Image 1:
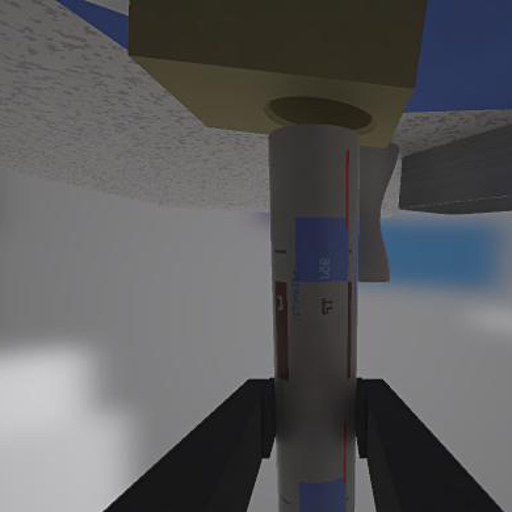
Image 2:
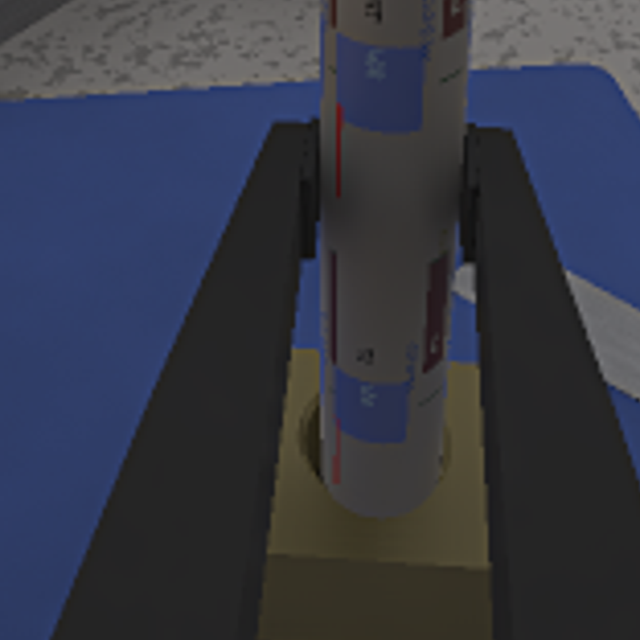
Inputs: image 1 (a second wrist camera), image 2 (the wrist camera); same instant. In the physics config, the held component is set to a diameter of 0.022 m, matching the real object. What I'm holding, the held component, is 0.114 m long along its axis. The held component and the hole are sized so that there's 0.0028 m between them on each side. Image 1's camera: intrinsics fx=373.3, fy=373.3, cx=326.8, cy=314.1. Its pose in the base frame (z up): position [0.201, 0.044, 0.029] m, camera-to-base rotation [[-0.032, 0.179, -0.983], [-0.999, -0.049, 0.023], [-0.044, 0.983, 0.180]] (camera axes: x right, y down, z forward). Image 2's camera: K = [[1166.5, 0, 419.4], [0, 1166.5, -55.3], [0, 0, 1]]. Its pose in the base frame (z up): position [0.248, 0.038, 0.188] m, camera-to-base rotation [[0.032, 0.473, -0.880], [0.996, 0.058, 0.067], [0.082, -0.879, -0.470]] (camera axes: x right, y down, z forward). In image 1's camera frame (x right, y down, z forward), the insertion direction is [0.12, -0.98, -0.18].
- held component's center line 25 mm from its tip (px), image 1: (314, 244)
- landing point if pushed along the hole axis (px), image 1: (318, 102)

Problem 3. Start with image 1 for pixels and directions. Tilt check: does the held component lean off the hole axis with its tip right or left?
left

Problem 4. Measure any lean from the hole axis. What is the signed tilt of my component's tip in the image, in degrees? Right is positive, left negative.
-7°
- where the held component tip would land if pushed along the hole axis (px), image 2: (375, 492)
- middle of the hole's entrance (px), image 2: (375, 437)

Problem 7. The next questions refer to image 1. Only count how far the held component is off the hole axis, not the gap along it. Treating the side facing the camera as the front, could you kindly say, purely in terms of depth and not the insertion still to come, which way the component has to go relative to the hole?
Toward the back

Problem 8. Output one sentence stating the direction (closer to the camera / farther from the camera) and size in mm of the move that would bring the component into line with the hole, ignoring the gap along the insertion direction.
Move it 12.1 mm farther from the camera.
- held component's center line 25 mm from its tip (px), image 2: (384, 367)
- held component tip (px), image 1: (314, 138)
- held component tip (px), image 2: (381, 463)
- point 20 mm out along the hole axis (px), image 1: (312, 196)
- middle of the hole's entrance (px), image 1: (320, 119)
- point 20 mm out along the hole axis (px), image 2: (390, 365)
